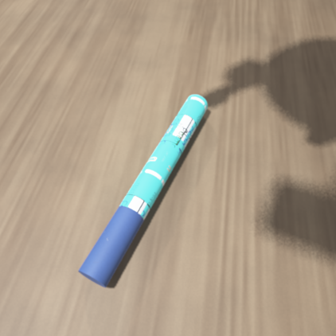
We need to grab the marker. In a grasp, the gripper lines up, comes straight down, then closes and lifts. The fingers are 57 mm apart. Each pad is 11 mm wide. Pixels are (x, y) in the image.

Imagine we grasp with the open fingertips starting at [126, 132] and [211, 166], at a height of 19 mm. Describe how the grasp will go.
The fingers miss it, and close on air.
